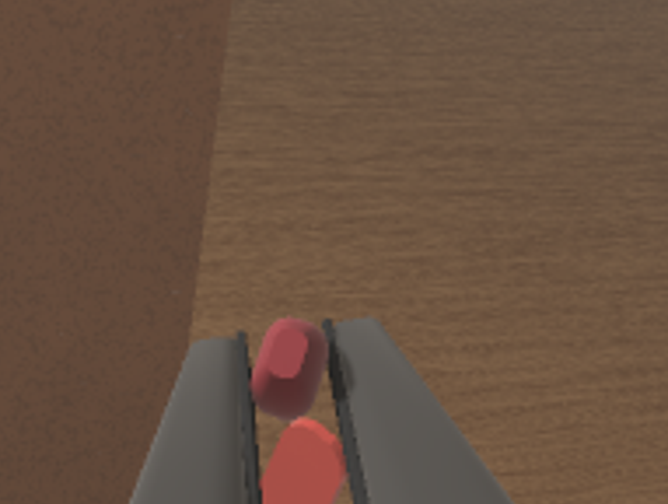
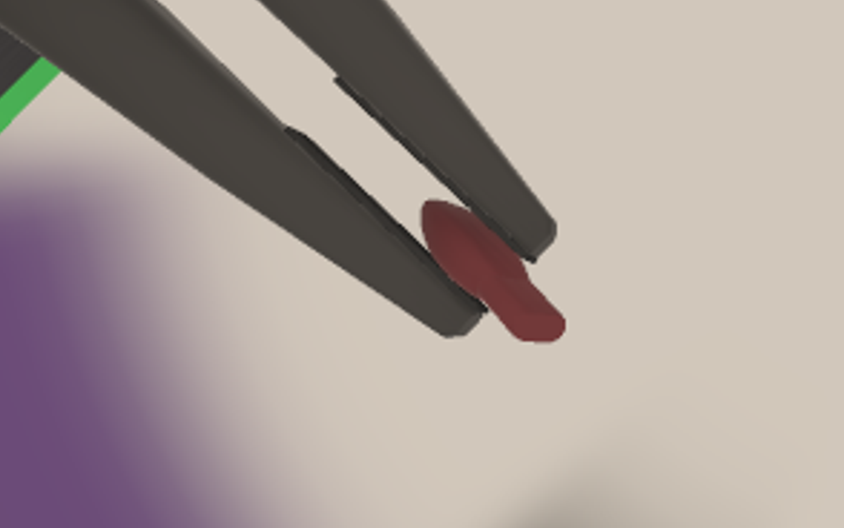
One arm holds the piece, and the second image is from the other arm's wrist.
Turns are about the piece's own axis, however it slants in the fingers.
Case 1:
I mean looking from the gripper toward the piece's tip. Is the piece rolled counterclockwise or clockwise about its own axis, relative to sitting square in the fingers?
Clockwise
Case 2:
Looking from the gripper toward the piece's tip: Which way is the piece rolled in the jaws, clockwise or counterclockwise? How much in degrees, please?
25 degrees clockwise
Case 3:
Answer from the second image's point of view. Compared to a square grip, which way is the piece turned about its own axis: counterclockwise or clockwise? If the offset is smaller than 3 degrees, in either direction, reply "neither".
Counterclockwise
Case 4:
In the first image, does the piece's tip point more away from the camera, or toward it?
Away
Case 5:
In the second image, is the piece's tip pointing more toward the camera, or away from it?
Toward
